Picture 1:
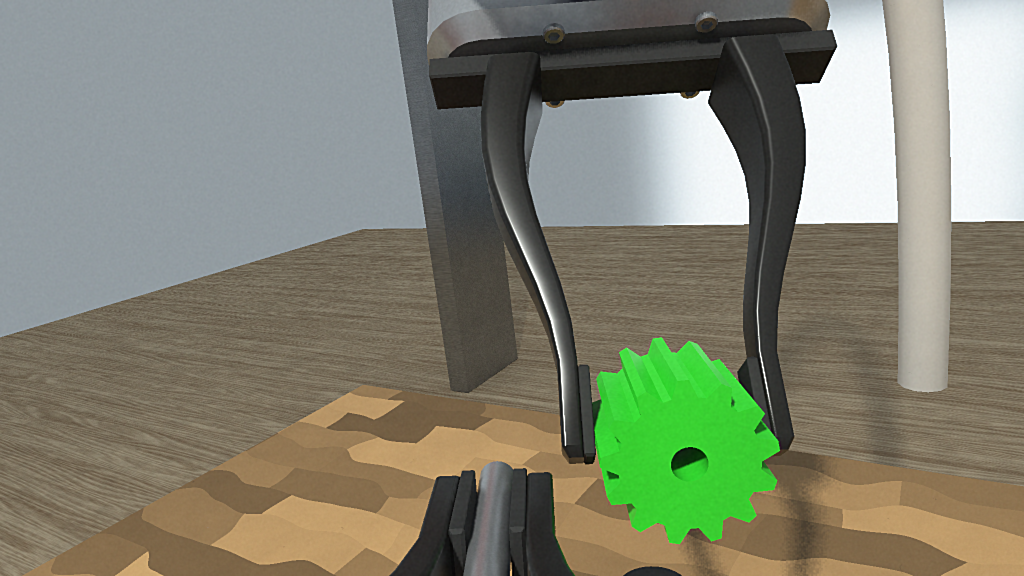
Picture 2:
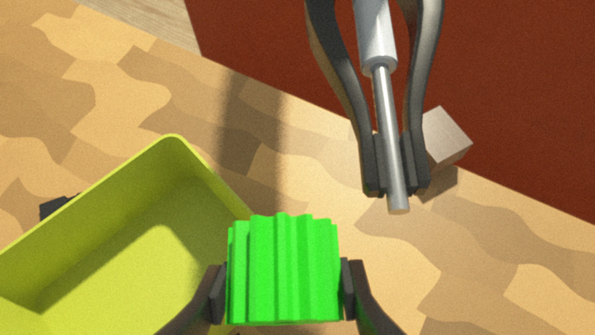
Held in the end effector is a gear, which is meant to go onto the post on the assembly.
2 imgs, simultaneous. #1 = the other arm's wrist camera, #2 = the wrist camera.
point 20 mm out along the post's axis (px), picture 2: (409, 289)
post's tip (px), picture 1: (497, 477)
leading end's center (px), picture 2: (283, 228)
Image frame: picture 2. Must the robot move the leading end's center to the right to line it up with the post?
yes
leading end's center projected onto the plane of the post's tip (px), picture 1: (693, 472)
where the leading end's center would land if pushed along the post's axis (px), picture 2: (283, 217)
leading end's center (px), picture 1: (689, 464)
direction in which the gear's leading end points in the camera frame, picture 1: [-0.04, 0.21, -0.98]
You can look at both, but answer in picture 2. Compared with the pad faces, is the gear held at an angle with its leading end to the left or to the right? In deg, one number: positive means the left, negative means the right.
0.3
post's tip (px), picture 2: (399, 212)
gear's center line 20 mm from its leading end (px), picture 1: (666, 416)
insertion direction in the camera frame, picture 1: [-0.04, 0.21, -0.98]
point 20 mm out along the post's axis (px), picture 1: (503, 427)
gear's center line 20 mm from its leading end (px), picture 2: (284, 306)
